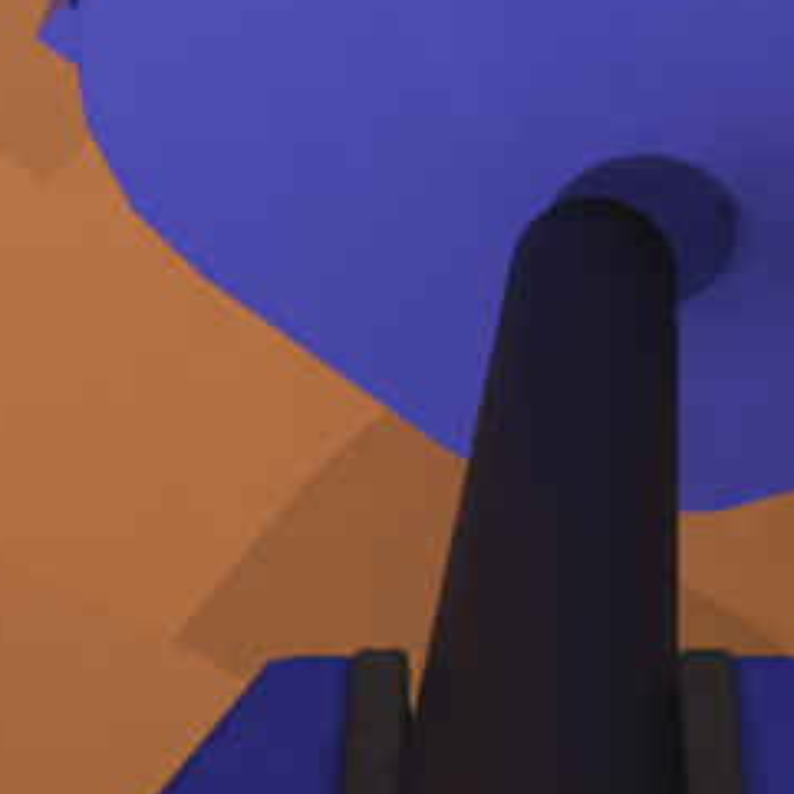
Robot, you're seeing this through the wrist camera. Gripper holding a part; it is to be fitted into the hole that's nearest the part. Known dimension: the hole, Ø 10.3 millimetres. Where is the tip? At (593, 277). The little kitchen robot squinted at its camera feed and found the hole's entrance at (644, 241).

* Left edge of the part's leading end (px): (509, 279)
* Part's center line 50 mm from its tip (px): (542, 763)
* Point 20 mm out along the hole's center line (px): (656, 482)
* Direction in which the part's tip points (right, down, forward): [0.06, -0.19, 0.98]
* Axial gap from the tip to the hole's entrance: 1.5 mm
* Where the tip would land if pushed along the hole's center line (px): (593, 261)
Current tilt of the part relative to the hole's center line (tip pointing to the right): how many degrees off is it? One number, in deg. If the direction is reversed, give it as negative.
1.9
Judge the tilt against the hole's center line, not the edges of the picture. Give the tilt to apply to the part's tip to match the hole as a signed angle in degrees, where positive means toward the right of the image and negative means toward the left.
-1.9°
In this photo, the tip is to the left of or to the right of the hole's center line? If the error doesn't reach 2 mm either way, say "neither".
Left
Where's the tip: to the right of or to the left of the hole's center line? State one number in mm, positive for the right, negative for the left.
-2.9
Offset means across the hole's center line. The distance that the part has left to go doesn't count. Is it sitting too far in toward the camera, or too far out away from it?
Too far out away from it
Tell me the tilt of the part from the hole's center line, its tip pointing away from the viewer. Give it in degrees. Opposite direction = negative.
16.9
